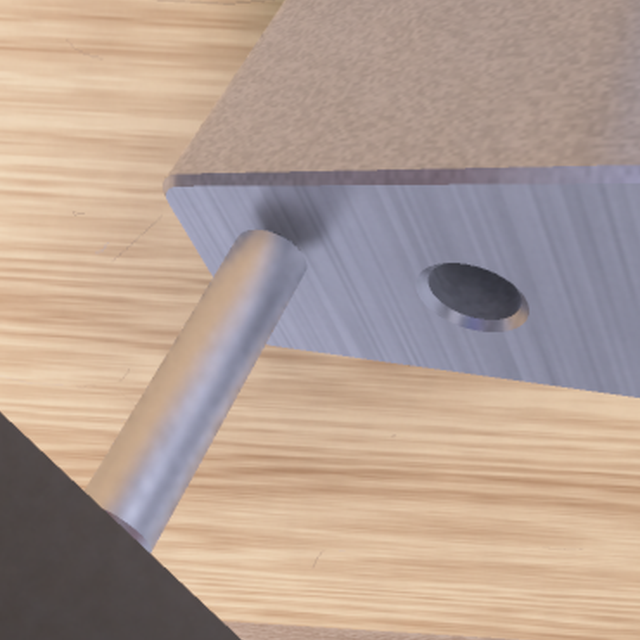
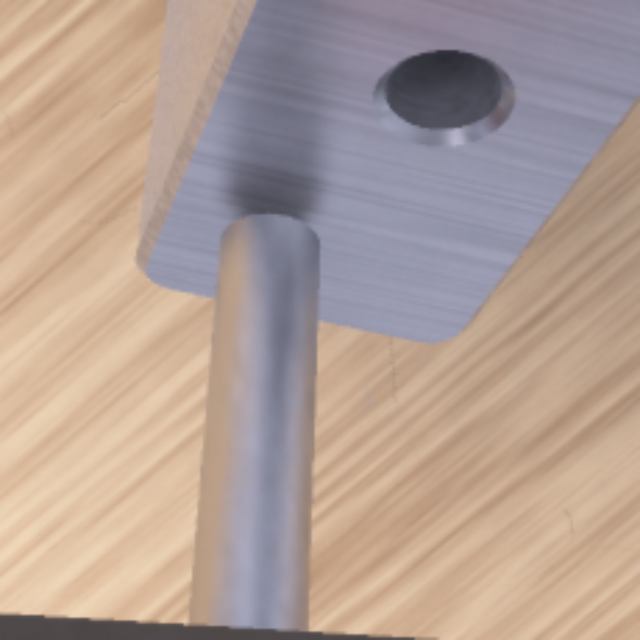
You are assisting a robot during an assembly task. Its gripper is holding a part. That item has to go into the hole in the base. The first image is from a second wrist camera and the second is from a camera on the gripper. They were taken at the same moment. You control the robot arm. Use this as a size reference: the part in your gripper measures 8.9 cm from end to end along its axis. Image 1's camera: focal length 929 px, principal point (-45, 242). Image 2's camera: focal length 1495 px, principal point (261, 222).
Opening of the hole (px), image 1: (470, 298)
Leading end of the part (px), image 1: (273, 249)
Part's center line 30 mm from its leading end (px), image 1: (155, 455)
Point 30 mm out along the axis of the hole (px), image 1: (366, 534)
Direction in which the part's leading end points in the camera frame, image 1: [0.56, -0.72, 0.41]
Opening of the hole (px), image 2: (443, 100)
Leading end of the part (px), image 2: (270, 236)
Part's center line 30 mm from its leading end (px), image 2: (251, 559)
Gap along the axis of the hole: 2 mm
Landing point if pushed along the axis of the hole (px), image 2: (271, 219)
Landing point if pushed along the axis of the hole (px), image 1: (280, 238)
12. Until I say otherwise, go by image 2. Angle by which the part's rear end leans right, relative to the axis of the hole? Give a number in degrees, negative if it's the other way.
0
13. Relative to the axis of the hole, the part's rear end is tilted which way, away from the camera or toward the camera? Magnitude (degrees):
0°
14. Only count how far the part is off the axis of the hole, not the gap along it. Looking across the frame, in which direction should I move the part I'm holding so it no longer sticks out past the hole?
To the right.
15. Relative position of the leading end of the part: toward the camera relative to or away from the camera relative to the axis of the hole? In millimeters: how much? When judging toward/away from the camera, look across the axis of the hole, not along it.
Away, 16 mm
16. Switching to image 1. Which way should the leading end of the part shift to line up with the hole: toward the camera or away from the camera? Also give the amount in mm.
Toward, 4 mm
